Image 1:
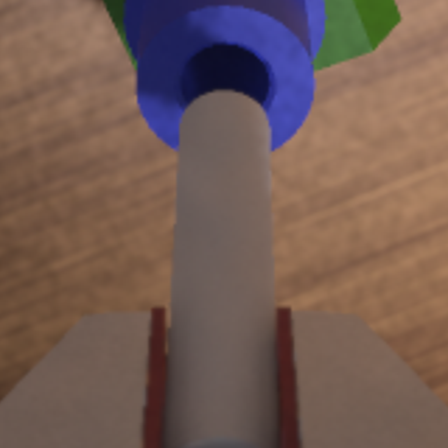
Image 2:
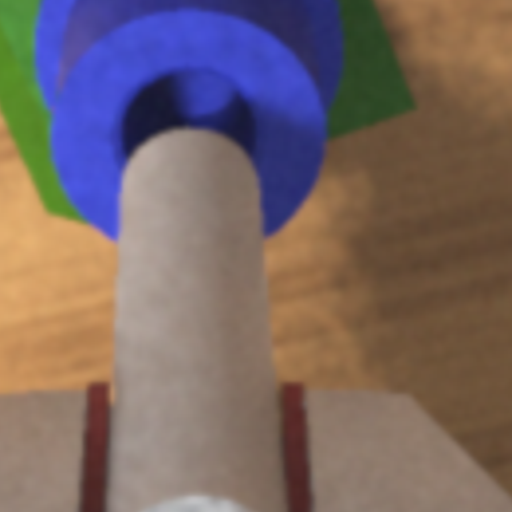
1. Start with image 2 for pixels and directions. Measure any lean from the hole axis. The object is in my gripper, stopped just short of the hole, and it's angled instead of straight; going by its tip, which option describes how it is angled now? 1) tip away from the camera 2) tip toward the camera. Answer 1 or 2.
1
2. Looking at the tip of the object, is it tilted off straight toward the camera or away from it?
Away
